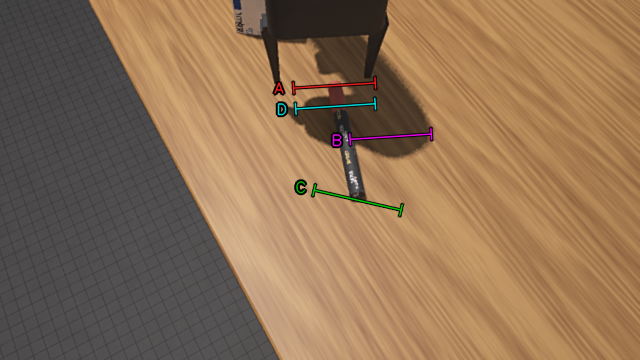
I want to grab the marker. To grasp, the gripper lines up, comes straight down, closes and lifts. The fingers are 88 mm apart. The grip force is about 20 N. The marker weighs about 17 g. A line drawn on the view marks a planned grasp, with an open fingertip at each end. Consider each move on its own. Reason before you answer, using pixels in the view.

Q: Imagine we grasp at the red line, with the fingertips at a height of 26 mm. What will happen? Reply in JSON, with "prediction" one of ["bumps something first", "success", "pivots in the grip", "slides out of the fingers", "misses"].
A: Open fingertips: [293, 88] and [375, 82]
Way in: clear.
Between the pads: nothing. They close 10 mm short of it.
Answer: {"prediction": "misses"}

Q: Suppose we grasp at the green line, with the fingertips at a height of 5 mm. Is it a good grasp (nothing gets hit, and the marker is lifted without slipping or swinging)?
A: Open fingertips: [314, 190] and [401, 210]
Way in: clear.
The fingers overlap it by 11 mm from their tips.
They only catch its edge, so the first finger pushes it aside.
Answer: No

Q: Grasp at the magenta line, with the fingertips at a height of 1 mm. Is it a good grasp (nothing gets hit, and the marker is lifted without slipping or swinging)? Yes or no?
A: Open fingertips: [350, 139] and [431, 134]
Way in: a finger hits the marker at [346, 133].
Answer: No
